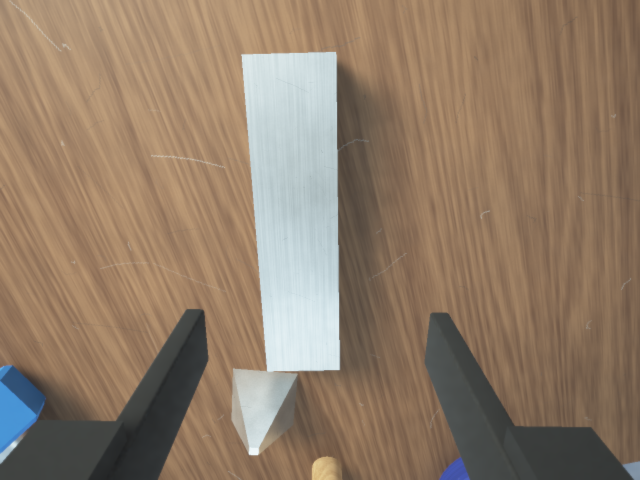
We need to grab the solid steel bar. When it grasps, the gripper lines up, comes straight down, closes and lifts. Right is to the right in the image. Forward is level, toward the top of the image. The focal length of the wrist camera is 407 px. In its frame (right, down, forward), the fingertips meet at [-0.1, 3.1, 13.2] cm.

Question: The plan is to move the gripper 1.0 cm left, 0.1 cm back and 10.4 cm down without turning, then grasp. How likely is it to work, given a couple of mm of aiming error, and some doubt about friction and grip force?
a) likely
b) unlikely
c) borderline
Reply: c

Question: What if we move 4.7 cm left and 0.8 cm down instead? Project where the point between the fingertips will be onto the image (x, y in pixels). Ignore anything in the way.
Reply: [180, 323]

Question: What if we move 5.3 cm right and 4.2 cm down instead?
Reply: [442, 280]
